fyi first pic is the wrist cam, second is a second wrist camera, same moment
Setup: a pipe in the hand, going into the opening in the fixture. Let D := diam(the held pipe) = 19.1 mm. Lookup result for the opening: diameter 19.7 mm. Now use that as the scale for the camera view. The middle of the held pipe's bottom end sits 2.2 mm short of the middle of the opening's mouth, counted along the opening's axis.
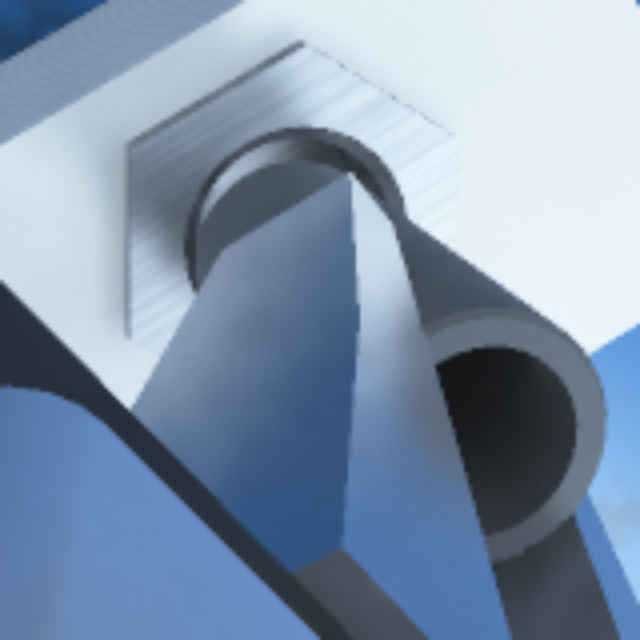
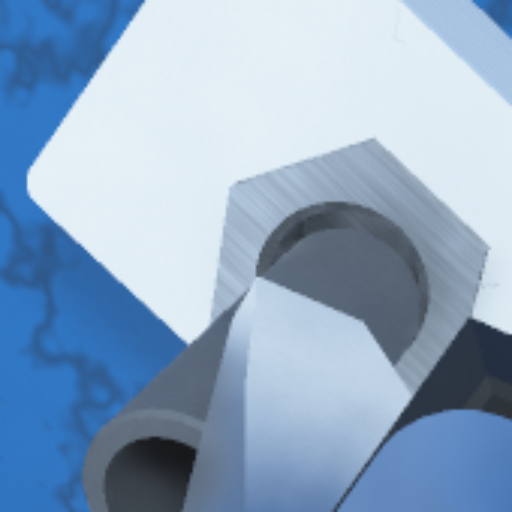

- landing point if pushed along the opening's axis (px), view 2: [350, 296]
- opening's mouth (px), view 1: [298, 241]
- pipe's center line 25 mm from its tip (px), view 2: [273, 386]
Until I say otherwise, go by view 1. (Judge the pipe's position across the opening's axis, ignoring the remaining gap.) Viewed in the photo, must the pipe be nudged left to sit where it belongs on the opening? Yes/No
No
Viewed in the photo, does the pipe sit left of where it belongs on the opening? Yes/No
Yes
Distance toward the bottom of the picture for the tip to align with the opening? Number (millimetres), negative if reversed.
-1
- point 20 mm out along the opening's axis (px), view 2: [292, 345]
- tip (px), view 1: [293, 259]
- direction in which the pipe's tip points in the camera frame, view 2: [0.39, -0.46, 0.79]
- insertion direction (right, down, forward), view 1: [-0.32, -0.39, 0.86]
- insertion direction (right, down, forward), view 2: [0.35, -0.43, 0.83]
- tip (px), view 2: [345, 302]
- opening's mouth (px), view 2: [340, 290]
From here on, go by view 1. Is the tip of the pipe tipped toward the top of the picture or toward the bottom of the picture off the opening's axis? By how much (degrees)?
3.7 degrees down
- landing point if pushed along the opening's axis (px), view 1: [286, 252]
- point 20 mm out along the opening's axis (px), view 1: [364, 310]
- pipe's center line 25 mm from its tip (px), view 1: [369, 333]
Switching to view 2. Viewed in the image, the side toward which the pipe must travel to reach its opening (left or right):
Left
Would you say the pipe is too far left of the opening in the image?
No
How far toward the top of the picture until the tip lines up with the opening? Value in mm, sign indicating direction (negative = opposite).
1
